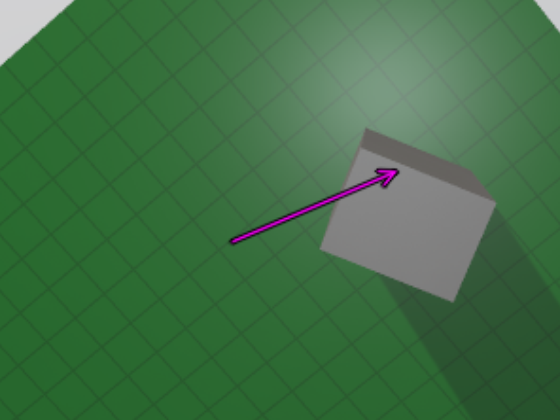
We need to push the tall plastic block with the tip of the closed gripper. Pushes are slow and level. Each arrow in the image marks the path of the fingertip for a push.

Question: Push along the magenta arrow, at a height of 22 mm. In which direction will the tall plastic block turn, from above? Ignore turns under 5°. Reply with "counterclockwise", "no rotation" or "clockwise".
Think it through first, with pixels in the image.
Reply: The push goes from (232, 241) to (394, 172).
In the image, it goes mostly right.
The center of mass is at (404, 204). Projected to the push's height, it's at (403, 198).
The push's line passes above the center of mass.
Pushing right, above the center of mass, turns it clockwise.
Answer: clockwise
